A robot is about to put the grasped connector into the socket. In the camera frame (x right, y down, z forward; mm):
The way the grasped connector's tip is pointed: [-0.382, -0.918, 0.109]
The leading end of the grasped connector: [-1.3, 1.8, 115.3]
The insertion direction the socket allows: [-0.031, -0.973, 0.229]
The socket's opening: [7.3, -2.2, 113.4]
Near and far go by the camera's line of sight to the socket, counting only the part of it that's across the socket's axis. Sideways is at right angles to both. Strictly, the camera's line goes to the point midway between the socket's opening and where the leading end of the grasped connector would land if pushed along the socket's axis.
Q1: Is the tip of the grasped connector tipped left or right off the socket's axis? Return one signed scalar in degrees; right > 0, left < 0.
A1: -20
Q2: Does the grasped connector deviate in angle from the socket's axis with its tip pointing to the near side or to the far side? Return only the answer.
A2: Near side
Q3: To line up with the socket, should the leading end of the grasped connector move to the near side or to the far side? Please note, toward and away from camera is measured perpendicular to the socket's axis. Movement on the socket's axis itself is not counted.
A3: Near side
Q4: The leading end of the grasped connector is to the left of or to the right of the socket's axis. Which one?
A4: Left
